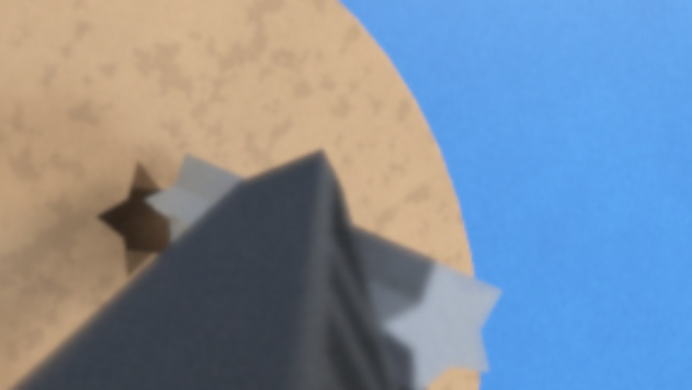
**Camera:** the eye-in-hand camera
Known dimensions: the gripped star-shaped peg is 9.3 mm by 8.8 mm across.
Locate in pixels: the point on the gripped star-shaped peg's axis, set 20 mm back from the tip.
[283, 248]
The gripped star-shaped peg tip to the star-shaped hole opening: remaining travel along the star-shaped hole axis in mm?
3.5 mm
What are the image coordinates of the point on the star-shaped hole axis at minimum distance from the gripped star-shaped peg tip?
[169, 222]
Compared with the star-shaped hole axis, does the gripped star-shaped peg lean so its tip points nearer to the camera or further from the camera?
further
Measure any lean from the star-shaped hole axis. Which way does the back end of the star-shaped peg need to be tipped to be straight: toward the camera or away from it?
The back end needs to be tipped away from the camera.
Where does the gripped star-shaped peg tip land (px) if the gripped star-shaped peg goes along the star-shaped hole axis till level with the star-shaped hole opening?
[172, 202]
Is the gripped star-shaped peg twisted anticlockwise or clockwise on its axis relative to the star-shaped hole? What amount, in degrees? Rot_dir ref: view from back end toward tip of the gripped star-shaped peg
2° anticlockwise
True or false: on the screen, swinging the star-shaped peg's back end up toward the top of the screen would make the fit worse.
False
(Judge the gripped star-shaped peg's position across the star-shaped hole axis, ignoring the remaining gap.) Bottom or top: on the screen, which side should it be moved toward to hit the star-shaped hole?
bottom
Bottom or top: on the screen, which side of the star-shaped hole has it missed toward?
top
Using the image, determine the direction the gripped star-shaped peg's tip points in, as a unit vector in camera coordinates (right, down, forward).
[-0.42, -0.17, 0.89]
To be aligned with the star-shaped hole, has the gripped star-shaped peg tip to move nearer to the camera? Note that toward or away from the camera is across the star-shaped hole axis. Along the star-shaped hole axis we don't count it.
yes
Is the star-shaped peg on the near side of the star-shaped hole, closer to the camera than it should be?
No
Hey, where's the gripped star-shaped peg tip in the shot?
[194, 203]
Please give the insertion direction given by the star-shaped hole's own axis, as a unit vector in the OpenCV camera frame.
[-0.62, -0.04, 0.78]
